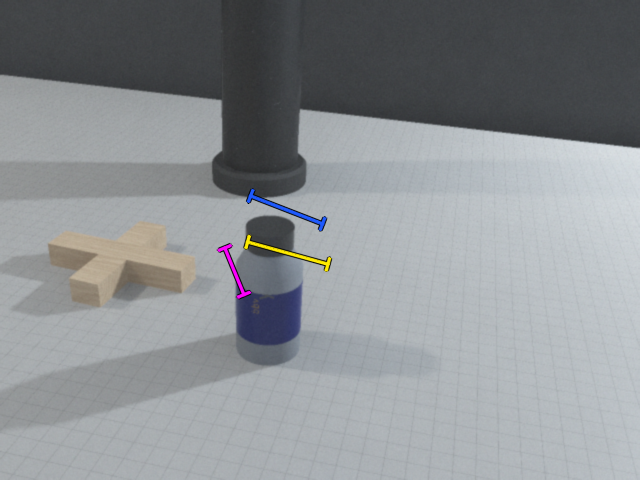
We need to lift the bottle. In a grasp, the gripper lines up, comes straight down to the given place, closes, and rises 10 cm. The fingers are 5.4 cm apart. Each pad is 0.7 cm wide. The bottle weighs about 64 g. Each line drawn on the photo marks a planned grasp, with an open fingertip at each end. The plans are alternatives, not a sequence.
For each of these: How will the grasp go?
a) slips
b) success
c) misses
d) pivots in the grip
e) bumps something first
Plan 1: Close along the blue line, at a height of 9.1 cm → c
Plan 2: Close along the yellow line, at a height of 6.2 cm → a
